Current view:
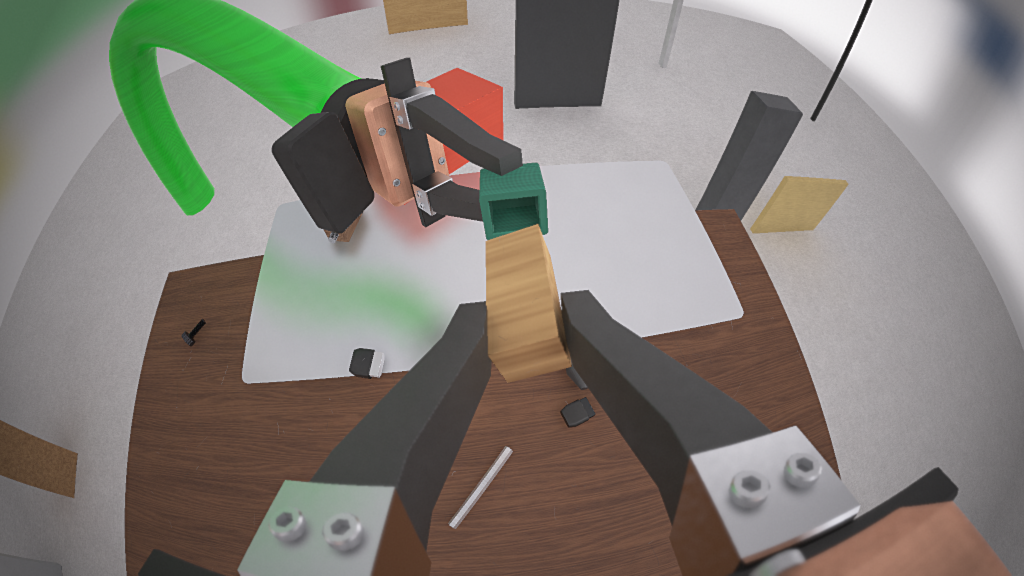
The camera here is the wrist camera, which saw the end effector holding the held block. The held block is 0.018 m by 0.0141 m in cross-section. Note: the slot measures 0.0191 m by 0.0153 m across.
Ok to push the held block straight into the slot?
Not yet. Roll the held block 14.3° clockwise, as seen from its back end. Shift the held block 5 mm further from the camera. Then slide it straight in.

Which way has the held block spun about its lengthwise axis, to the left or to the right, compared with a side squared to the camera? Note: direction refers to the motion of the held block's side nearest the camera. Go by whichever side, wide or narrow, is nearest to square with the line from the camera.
Left

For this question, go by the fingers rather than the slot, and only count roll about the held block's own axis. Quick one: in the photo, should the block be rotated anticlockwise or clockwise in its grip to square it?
It should be rotated clockwise in its grip.

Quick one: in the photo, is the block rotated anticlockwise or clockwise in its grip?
It's rotated anticlockwise in its grip.
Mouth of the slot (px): (515, 215)
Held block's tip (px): (518, 248)
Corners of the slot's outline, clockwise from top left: (488, 202), (537, 196), (540, 228), (493, 233)
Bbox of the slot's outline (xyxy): [488, 196, 540, 233]
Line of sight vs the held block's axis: 38.5°
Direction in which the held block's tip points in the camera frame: [-0.06, -0.69, 0.72]
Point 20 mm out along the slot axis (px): (518, 246)
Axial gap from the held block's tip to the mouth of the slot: 28 mm
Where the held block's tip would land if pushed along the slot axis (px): (513, 204)
